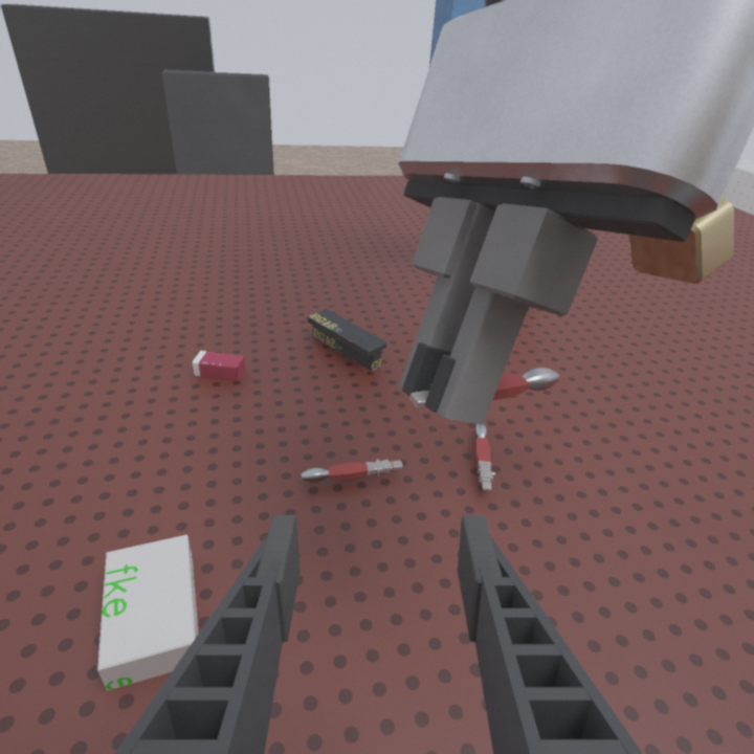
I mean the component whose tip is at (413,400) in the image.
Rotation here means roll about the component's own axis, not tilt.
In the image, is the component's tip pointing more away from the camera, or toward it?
toward
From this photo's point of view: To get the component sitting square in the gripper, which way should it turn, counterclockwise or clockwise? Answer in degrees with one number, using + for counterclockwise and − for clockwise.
12
